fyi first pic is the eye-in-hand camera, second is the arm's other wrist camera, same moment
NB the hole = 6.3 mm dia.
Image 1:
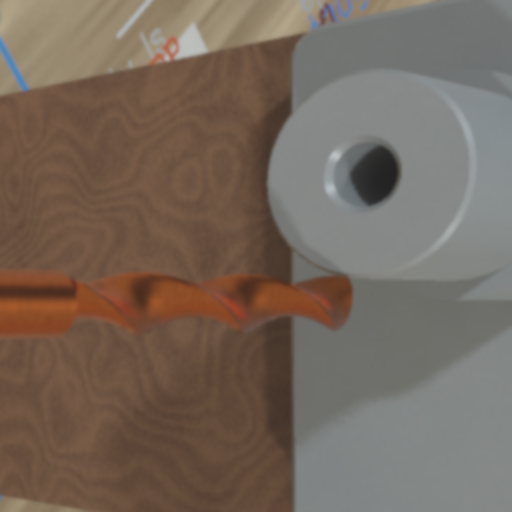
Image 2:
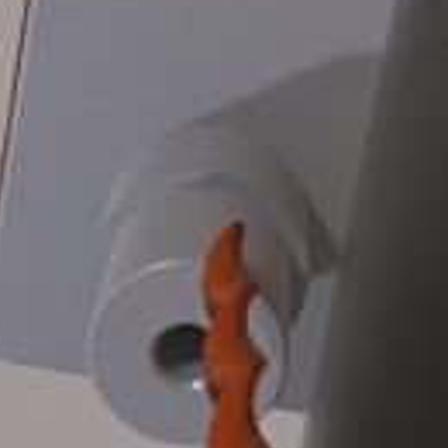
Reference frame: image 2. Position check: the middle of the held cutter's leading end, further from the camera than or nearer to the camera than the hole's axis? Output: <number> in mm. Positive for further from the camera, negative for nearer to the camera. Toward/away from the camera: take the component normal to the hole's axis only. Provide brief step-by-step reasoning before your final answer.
Image 2: leading end at (229, 244), hole at (187, 355)
Image 1: leading end at (340, 303), hole at (361, 174)
Let g be the gap along the axis, d the offset away from image 2's camera, and s the offset to the right in image 2
s ≈ 2.6 mm
In image 2 it looks -10.7 mm out along the axis: 0.48 g + 0.88 d - 0.02 s = -10.7
In image 1 it looks 12.6 mm across the axis (down is positive): -0.97 d + 0.26 s = 12.6
Solving: g = 0.4 mm, d = -12.3 mm
Answer: -12.3
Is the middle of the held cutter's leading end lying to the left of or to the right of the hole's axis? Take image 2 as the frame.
Right
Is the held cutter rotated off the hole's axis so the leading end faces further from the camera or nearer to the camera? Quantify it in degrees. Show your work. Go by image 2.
Leading end at (229, 244)
30 mm back along its center line: (239, 416)
If it were straight, that would be at (210, 411)
The difference has a component of 1.1 px further from the camera
At about 11.86 px/mm, that's 1.1 / 11.86 = 0.1 mm
Its rear end leans asin(0.1 / 30) = 0° that way
Answer: 0°
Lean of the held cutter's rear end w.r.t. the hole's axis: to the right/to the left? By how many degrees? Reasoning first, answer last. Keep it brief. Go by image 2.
Leading end at (229, 244)
30 mm back along its center line: (239, 416)
If it were straight, that would be at (210, 411)
The difference has a component of 29.5 px to the right
At about 13.01 px/mm, that's 29.5 / 13.01 = 2.3 mm
Its rear end leans asin(2.3 / 30) = 4° that way, so its leading end points to the left
Answer: 4° right
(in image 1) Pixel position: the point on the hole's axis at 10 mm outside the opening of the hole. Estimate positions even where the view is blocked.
(304, 167)
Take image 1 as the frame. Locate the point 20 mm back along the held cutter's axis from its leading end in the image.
(204, 303)
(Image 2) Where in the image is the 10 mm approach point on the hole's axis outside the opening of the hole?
(178, 410)
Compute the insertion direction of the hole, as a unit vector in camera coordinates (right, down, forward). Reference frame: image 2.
[0.02, -0.19, 0.98]
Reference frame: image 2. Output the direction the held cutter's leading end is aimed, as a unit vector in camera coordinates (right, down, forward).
[-0.06, -0.21, 0.98]
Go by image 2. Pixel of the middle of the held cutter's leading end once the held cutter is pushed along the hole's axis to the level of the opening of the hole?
(229, 243)
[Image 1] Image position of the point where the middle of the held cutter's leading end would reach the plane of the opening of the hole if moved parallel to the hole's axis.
(341, 303)
